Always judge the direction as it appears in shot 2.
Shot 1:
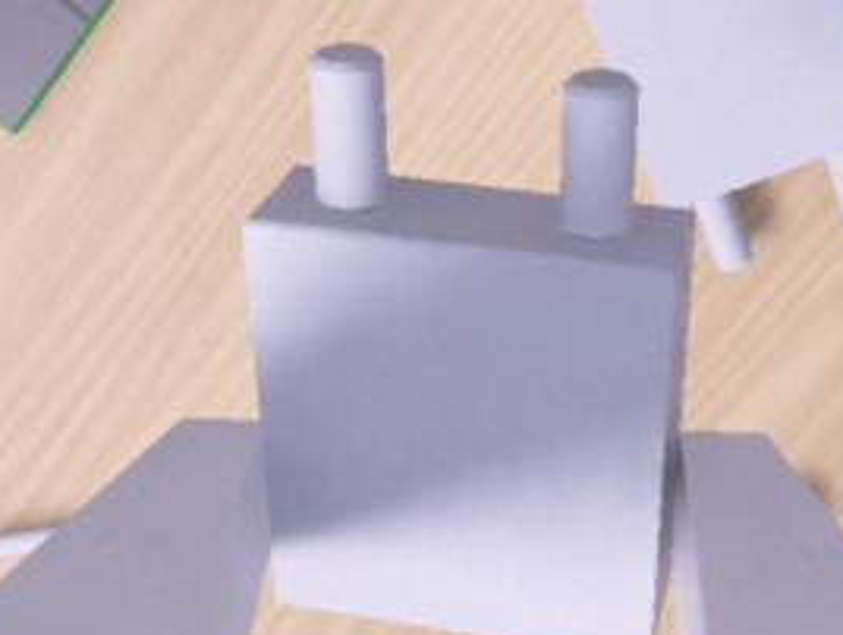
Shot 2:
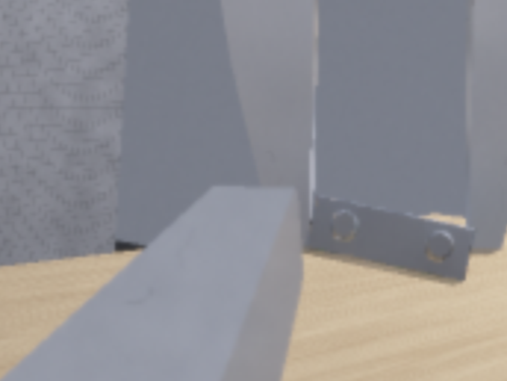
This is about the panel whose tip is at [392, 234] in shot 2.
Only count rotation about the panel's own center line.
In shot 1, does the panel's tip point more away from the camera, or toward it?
toward
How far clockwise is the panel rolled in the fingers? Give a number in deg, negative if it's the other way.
11.6
